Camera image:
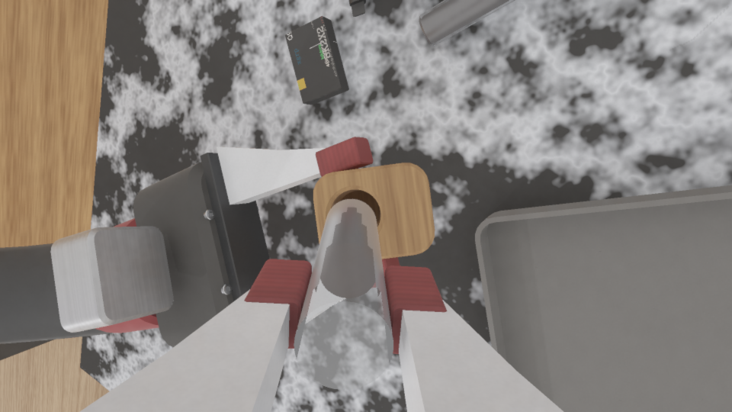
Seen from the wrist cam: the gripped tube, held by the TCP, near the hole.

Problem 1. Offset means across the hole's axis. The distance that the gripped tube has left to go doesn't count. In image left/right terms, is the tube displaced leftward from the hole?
Yes
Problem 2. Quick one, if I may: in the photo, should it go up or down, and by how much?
Up, 2 mm
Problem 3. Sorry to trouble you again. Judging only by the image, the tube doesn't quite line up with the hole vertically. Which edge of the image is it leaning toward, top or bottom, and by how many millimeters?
Bottom, 2 mm
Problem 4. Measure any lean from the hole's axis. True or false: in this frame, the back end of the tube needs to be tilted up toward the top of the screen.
True
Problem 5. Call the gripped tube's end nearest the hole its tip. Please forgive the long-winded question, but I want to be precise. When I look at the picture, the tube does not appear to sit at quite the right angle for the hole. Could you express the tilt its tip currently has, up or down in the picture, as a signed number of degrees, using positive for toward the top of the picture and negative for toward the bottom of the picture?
+13°
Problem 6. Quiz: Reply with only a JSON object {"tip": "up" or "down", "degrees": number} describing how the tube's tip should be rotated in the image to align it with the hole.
{"tip": "down", "degrees": 13}
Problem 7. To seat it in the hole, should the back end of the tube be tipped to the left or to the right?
left
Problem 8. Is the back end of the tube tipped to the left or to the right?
right
